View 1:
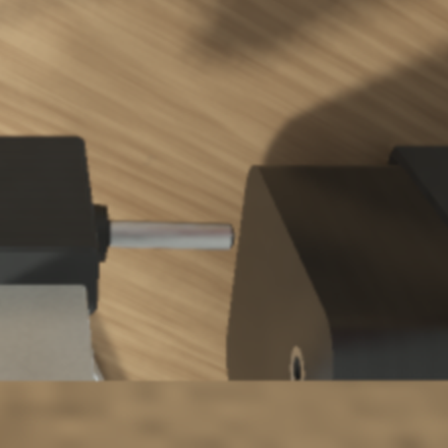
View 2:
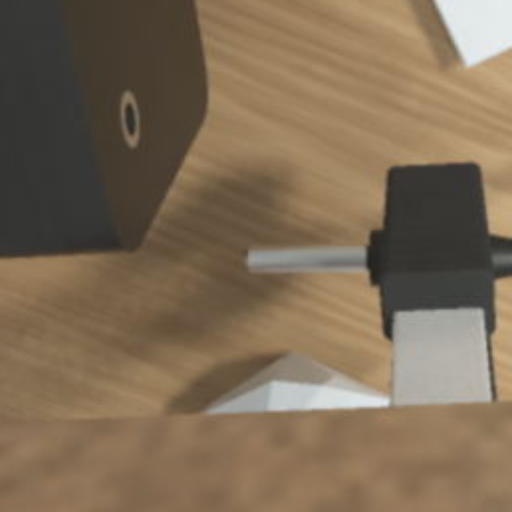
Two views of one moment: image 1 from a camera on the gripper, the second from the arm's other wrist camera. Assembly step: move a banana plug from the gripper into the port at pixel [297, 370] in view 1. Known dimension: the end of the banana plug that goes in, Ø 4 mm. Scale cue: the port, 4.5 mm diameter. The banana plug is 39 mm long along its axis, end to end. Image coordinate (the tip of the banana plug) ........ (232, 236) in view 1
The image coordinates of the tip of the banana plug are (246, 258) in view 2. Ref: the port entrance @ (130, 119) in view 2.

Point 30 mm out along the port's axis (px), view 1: (99, 370)
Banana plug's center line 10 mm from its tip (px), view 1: (161, 234)
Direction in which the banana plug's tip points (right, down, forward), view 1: [1.00, 0.03, 0.03]
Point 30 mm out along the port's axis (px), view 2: (356, 107)
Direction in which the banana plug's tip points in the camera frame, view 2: [-1.00, 0.01, 0.02]
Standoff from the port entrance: 12 mm
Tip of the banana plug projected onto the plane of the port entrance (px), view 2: (164, 262)
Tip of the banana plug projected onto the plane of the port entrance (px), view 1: (317, 236)
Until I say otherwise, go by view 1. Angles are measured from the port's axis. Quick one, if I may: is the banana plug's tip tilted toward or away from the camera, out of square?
Away
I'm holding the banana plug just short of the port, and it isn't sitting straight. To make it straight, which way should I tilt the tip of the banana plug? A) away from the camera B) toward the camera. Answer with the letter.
B
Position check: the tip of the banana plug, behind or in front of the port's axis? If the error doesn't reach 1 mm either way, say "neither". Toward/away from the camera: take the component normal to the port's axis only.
In front
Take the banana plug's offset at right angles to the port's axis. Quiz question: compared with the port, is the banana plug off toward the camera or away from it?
Toward it
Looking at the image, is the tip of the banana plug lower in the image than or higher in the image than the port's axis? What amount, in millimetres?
Higher, 20 mm
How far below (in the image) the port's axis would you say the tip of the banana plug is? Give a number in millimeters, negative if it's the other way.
-20
